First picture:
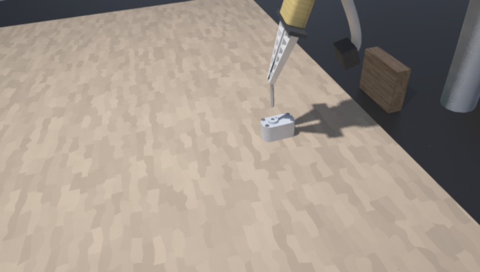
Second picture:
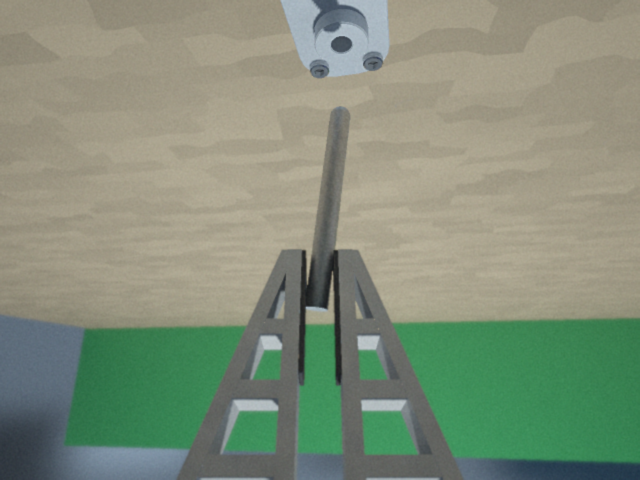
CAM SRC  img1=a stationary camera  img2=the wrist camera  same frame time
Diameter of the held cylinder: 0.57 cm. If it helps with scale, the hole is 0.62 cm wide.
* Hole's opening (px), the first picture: [272, 118]
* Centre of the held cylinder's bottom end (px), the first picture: [272, 107]
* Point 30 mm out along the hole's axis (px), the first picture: [272, 102]
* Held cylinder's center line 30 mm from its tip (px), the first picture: [271, 89]
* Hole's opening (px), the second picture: [341, 45]
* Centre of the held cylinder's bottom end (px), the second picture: [341, 108]
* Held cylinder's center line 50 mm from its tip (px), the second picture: [319, 285]
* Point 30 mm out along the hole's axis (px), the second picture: [343, 134]
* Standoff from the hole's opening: 0.022 m
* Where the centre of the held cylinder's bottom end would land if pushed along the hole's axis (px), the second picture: [340, 46]
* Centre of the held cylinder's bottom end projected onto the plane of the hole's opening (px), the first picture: [272, 118]

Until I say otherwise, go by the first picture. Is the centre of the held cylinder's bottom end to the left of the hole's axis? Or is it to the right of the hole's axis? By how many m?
Left, 0.001 m

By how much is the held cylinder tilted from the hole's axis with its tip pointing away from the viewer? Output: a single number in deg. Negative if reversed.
-7

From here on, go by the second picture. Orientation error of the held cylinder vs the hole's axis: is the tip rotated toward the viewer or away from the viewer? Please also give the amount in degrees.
0°
